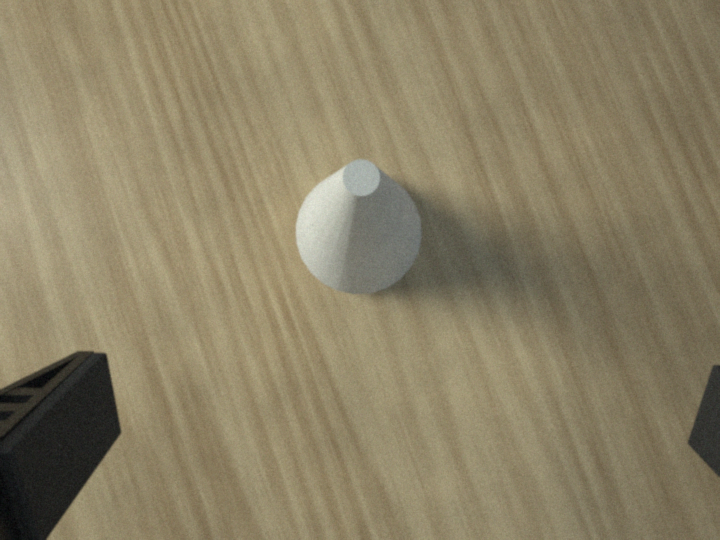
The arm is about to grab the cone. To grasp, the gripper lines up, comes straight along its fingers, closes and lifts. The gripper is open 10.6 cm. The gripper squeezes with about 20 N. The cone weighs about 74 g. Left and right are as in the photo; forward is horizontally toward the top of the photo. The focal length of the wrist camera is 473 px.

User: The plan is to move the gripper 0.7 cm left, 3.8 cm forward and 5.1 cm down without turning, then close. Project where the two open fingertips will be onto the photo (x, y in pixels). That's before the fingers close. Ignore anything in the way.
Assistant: (183, 230) and (542, 238)

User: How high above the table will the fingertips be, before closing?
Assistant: 6.7 cm

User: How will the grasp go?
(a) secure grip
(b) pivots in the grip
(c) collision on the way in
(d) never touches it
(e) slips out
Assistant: e

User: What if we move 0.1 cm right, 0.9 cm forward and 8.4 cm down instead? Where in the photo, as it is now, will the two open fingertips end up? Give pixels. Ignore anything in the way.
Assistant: (236, 325) and (530, 331)
